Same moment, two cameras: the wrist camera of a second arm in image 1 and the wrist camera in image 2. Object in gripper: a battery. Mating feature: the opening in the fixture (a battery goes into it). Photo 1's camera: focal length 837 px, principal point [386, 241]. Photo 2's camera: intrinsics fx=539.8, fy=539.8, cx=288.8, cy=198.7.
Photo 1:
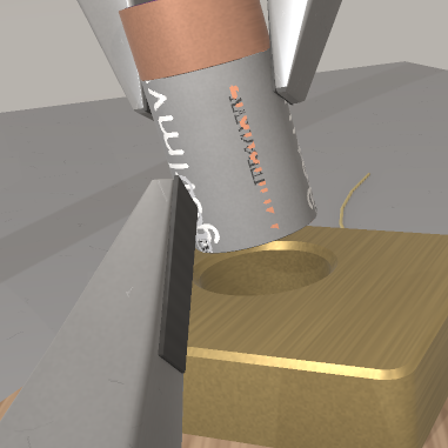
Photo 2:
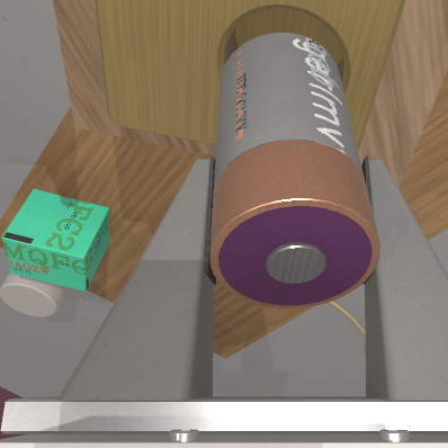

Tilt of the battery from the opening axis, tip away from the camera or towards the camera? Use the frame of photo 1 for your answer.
Towards

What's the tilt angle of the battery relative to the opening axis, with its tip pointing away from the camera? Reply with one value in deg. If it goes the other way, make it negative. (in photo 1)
-3

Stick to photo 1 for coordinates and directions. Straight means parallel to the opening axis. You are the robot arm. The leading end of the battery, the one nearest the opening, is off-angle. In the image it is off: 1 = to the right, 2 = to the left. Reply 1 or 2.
1

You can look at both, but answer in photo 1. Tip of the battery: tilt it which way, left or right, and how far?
10° to the left
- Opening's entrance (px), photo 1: [264, 266]
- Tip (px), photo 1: [257, 229]
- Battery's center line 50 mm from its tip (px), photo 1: [199, 39]
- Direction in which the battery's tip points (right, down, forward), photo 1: [0.23, 0.92, 0.31]
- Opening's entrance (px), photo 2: [282, 69]
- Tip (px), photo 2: [280, 87]
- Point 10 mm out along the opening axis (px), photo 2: [278, 88]
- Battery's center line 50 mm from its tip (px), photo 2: [292, 219]
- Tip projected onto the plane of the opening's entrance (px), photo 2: [285, 67]
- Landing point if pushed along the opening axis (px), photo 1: [261, 267]

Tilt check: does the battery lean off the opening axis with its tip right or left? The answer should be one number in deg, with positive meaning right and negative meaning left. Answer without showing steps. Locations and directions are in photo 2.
-10

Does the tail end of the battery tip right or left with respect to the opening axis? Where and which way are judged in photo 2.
Right
